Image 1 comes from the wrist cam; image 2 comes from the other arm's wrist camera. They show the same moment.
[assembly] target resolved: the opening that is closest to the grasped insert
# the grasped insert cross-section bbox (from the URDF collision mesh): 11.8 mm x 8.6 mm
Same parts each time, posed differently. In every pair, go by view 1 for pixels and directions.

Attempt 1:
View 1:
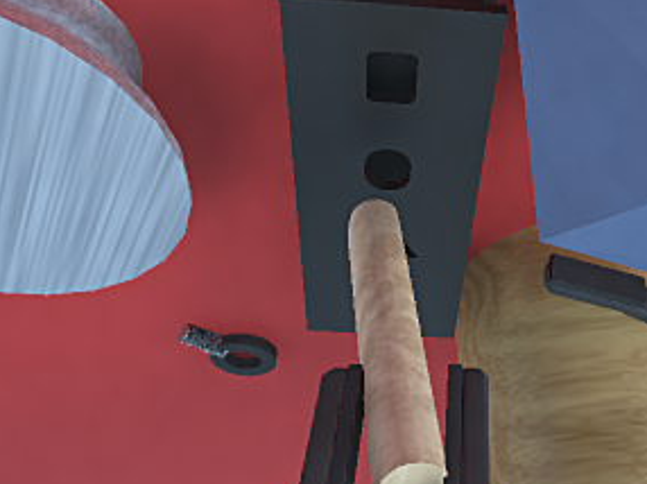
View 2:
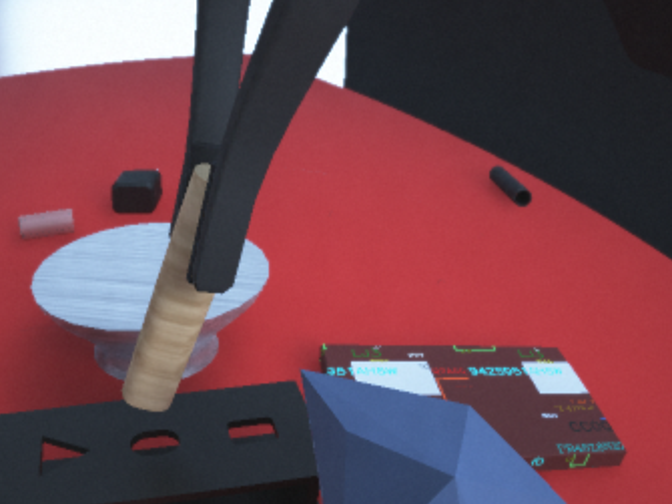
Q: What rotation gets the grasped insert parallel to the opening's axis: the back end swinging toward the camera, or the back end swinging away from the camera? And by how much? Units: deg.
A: 19° away

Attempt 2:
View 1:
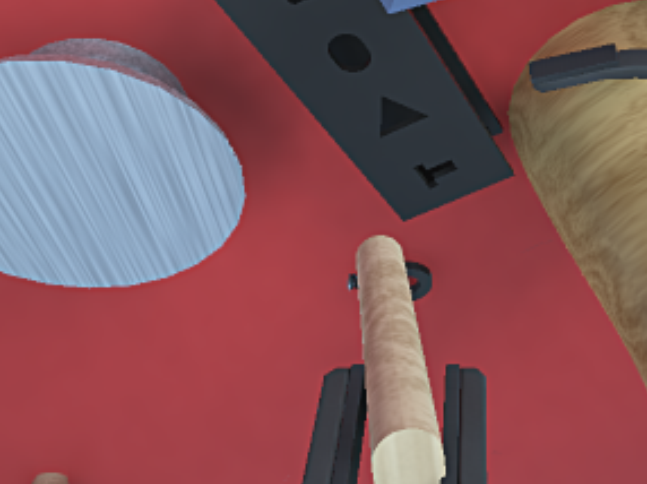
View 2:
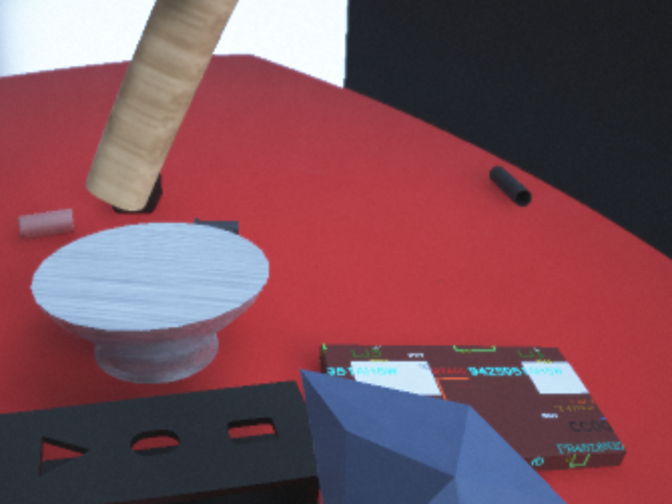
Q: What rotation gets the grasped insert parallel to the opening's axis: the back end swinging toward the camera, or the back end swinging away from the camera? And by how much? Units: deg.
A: 26° away

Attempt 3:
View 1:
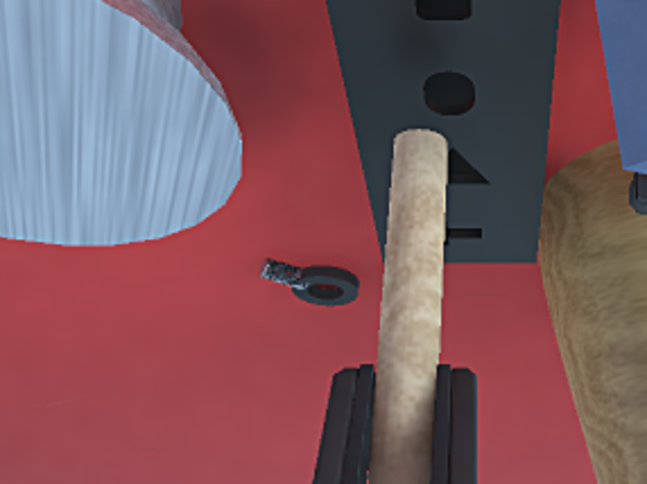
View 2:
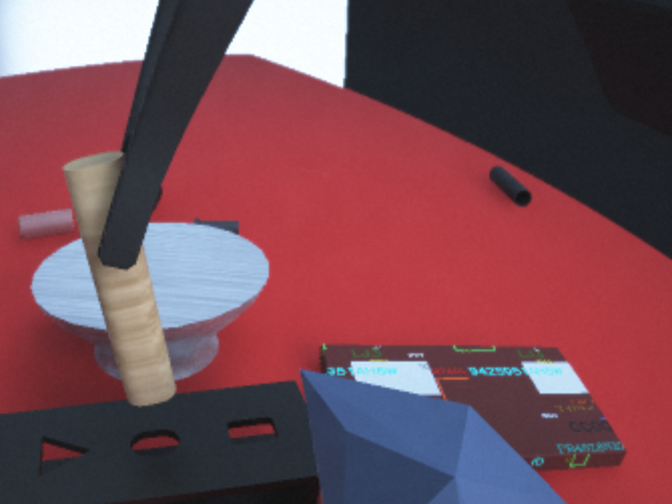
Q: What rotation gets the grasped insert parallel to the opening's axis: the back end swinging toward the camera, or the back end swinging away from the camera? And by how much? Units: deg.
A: 7° toward

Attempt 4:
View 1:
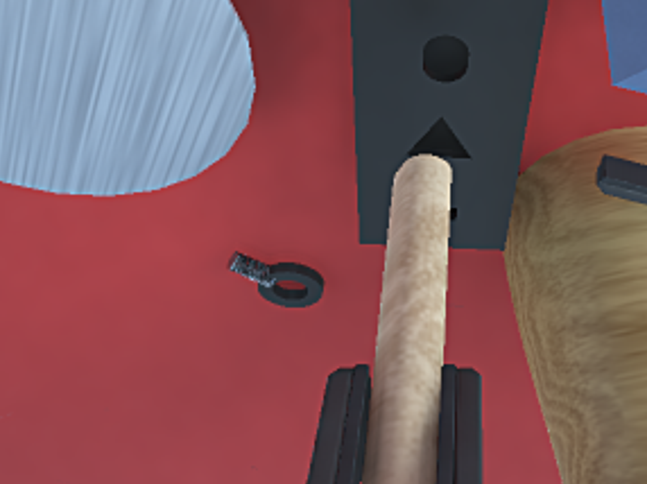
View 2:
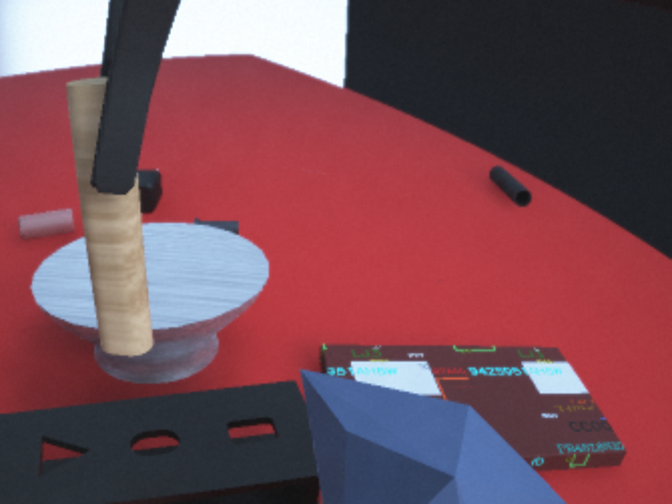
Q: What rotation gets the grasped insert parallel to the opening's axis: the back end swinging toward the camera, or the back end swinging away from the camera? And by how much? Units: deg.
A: 1° toward
